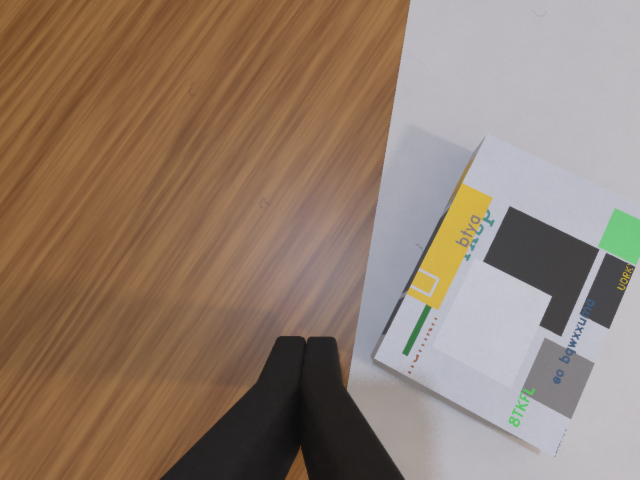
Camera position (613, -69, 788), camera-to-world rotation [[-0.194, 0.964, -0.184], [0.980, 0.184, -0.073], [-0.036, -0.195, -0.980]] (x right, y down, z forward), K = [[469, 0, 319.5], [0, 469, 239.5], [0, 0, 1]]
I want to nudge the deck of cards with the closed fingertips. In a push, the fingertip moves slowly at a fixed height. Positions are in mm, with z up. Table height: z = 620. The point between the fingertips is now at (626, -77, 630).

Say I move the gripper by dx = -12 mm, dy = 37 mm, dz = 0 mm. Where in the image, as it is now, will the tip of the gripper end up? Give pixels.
(424, 353)

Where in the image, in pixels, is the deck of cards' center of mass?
(509, 286)

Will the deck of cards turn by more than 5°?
Yes.
